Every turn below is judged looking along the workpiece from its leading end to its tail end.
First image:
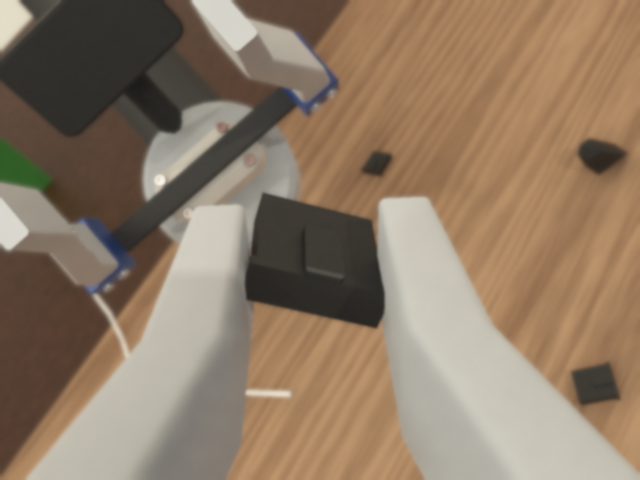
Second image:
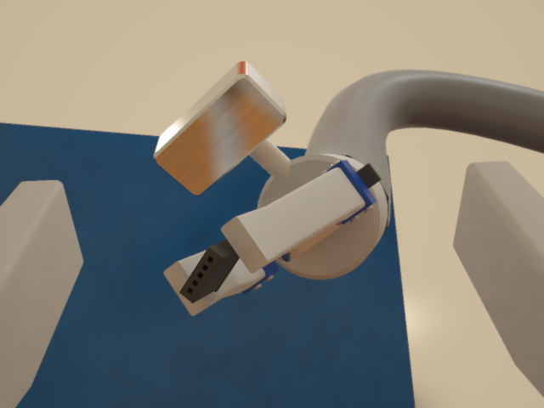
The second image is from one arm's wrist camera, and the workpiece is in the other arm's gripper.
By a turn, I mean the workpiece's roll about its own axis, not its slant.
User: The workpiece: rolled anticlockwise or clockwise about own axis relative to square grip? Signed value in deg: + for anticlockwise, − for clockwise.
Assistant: 19
